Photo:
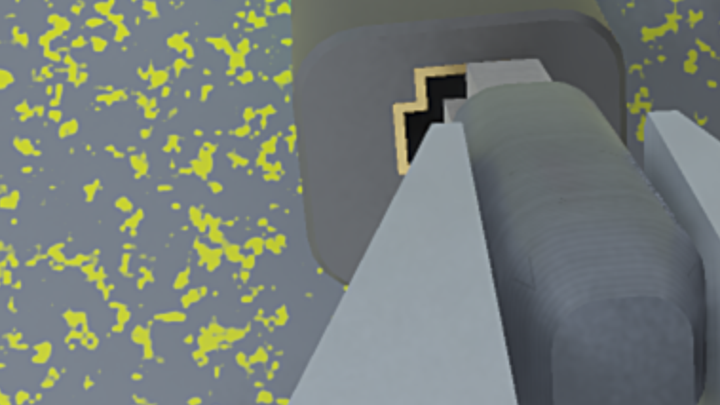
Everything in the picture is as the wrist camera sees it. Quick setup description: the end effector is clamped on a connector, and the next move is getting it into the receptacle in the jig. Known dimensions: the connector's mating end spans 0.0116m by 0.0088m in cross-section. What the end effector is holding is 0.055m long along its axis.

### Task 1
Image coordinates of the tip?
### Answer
[504, 121]
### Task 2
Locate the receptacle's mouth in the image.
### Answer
[466, 132]
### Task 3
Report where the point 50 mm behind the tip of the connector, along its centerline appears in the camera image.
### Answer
[607, 341]
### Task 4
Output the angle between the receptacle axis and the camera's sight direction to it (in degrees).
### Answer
26°
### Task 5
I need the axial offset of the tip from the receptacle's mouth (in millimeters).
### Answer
1.0 mm
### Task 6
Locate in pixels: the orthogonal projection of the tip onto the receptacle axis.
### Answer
[467, 137]
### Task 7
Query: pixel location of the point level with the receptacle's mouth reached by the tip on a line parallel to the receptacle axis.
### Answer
[502, 116]
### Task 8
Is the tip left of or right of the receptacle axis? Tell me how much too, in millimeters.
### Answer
right, 3.6 mm
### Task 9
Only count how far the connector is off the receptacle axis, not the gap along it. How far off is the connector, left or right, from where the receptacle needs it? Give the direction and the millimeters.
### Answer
3.6 mm right
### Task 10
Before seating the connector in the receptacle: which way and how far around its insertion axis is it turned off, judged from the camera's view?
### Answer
clockwise 2°
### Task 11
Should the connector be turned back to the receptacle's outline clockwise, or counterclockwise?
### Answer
counterclockwise
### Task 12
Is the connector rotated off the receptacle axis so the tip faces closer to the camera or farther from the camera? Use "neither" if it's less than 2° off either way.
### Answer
farther
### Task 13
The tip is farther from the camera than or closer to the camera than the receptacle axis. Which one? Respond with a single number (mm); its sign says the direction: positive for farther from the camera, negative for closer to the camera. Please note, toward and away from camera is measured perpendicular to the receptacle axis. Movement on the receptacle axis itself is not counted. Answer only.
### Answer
-0.5
